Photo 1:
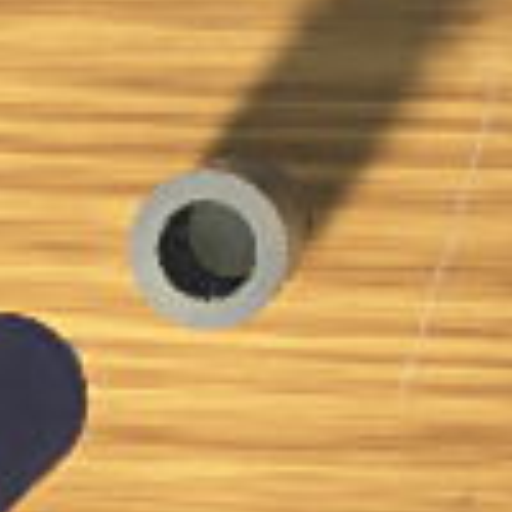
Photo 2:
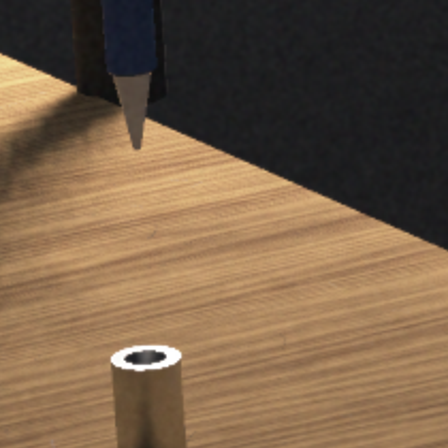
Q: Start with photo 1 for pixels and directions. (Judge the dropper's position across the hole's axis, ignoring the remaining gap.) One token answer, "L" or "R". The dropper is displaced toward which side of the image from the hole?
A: L
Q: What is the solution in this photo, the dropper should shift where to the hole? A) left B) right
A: B
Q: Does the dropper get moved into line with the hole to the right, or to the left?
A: right
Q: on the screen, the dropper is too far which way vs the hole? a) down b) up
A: a
